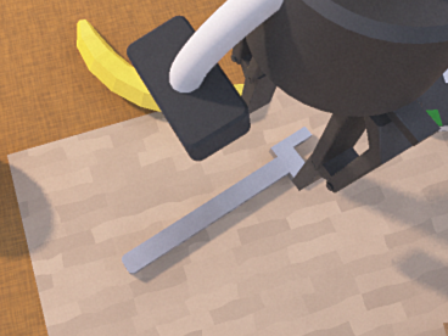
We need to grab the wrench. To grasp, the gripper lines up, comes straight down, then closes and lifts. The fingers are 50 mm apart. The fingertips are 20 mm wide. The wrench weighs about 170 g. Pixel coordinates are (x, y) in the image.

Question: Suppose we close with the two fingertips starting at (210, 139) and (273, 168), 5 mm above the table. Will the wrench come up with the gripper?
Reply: No
